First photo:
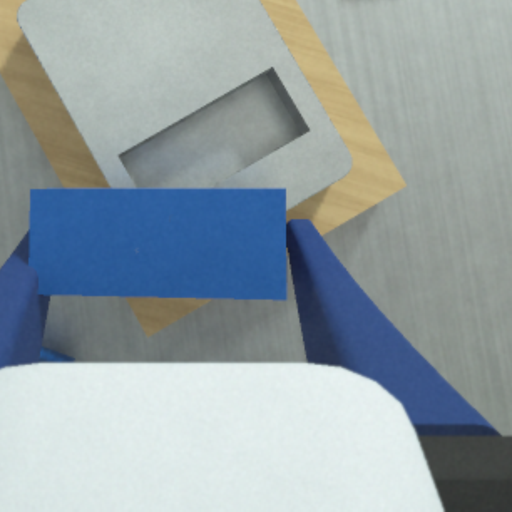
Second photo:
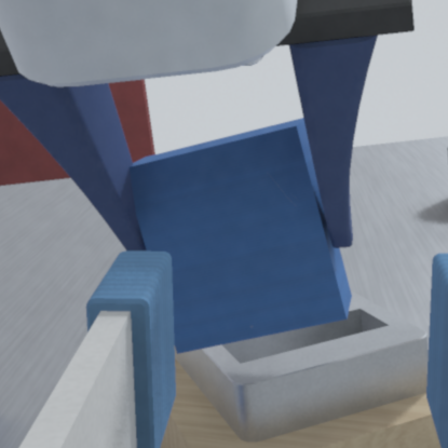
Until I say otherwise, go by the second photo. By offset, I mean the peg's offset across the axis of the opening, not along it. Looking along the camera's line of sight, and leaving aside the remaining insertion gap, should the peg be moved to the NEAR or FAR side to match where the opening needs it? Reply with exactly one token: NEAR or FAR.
FAR

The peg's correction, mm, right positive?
9.2 mm

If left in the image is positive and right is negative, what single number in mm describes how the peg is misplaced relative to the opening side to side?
+9.2 mm

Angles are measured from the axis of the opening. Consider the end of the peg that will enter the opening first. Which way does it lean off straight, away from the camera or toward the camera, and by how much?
Toward the camera, 1.9°

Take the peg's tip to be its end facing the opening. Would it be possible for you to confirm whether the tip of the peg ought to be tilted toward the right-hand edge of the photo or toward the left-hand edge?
It ought to be tilted toward the left-hand edge.

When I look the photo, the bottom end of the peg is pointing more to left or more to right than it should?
right

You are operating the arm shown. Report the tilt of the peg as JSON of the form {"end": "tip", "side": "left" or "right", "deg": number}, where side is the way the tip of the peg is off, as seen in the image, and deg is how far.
{"end": "tip", "side": "right", "deg": 8.2}
